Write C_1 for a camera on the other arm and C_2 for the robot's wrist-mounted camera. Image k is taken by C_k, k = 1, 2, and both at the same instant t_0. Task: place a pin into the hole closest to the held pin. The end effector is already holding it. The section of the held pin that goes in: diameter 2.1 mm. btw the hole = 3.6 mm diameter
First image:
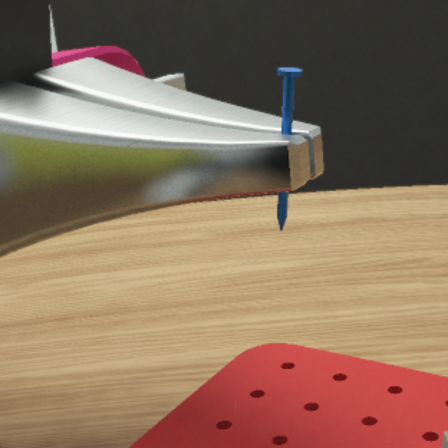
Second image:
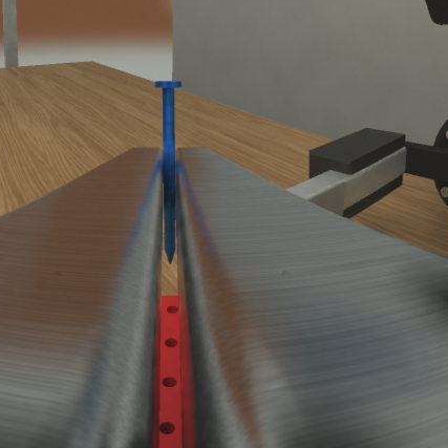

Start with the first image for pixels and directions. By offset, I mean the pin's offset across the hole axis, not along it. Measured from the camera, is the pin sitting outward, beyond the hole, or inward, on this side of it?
Outward
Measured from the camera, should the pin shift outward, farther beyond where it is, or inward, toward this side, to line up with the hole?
Inward
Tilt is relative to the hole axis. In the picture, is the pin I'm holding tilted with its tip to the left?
Yes
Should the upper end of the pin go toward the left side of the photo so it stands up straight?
Yes
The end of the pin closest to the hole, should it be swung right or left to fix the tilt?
It should be swung right.
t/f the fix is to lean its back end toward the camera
false
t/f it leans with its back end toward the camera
true
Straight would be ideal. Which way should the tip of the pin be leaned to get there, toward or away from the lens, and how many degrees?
Toward the lens, 3°
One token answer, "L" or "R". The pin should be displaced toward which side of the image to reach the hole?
R
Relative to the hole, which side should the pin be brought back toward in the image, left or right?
Right
